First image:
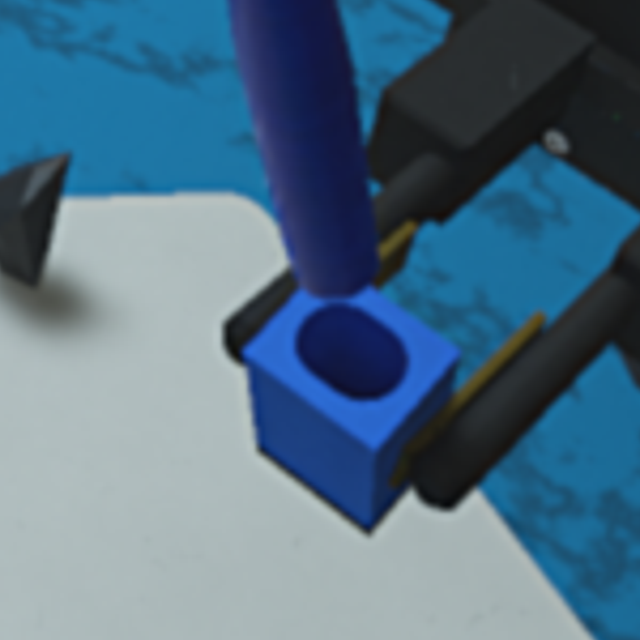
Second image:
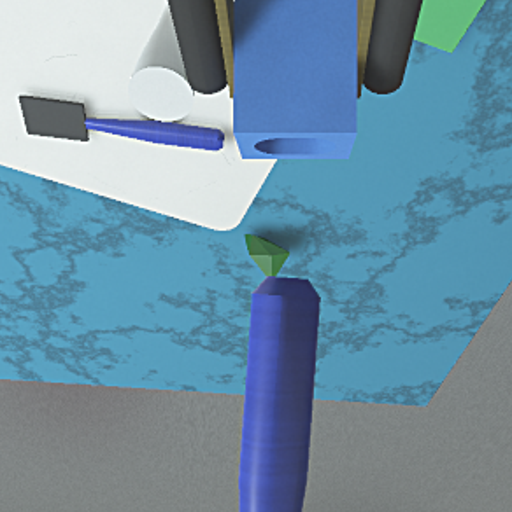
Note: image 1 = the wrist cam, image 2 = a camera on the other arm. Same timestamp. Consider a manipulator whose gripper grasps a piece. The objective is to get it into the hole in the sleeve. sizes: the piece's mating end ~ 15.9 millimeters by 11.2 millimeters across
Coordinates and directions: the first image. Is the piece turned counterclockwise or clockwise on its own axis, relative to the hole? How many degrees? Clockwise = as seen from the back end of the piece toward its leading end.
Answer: 31° clockwise
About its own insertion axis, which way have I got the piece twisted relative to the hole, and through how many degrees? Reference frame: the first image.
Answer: Clockwise, through 31 degrees.
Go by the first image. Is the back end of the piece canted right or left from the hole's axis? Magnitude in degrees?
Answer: 5° left
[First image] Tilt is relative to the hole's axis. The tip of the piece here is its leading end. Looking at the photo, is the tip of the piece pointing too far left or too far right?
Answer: It's pointing too far right.
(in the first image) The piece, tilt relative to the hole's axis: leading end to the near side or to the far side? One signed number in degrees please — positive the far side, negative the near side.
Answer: 0
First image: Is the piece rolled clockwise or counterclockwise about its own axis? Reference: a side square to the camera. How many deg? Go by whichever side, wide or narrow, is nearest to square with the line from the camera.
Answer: 11° counterclockwise
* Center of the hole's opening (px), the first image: x=351, y=351
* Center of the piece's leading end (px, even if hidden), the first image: x=332, y=263
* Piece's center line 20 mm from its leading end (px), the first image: x=317, y=181
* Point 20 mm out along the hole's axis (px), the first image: x=353, y=288
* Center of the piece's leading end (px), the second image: x=287, y=277
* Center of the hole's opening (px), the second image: x=295, y=146
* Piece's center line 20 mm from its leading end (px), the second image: x=281, y=367
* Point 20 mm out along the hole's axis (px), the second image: x=295, y=237
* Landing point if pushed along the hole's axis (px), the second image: x=287, y=149
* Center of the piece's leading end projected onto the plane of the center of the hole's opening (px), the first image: x=332, y=356
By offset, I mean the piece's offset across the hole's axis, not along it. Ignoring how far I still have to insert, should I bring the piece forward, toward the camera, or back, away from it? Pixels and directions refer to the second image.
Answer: I should bring it forward.
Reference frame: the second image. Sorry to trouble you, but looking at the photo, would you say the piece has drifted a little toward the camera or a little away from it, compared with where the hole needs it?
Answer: away
